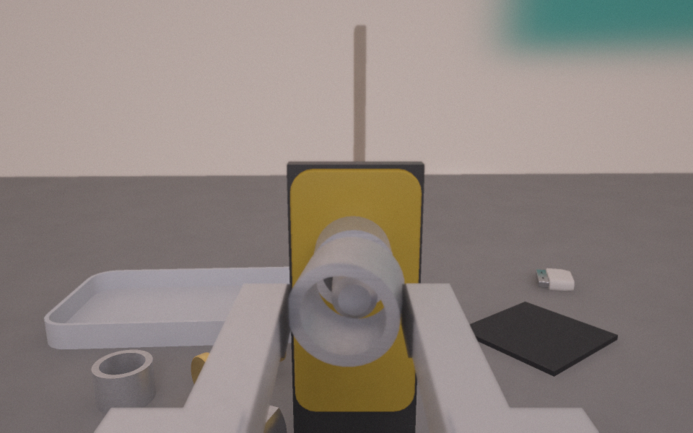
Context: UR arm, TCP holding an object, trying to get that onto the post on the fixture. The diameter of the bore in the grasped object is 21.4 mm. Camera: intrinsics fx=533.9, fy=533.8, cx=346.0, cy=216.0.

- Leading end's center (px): [354, 284]
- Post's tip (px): [354, 300]
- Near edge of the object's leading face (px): [352, 236]
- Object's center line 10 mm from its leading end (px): [348, 299]
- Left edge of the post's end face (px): [338, 300]
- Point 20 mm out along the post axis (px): [355, 331]
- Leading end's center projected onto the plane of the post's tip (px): [354, 279]
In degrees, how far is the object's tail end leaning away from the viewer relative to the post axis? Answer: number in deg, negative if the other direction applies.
+3
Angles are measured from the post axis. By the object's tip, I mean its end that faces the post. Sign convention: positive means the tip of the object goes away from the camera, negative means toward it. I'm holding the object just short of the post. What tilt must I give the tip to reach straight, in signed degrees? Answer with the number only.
3
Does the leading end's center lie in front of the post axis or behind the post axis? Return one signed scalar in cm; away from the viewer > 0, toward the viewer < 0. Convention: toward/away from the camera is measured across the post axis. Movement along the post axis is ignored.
-0.64
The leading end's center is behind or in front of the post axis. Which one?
In front
